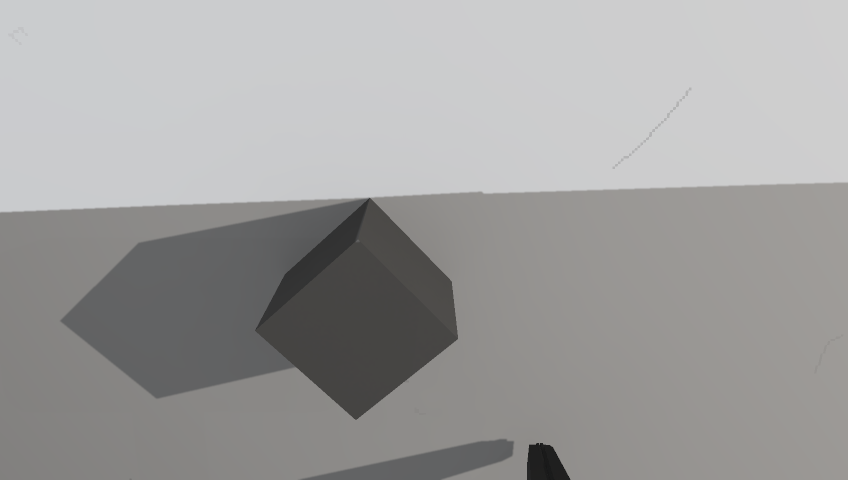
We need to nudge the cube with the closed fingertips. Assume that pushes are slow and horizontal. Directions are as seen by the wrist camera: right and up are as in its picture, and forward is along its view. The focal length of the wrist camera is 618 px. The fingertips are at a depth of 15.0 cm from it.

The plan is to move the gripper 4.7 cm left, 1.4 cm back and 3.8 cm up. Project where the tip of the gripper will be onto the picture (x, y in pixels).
(338, 302)

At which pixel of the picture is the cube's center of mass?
(363, 303)

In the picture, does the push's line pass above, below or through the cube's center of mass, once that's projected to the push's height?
Below it

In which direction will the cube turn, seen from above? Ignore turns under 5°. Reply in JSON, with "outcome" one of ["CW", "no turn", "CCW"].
{"outcome": "CW"}
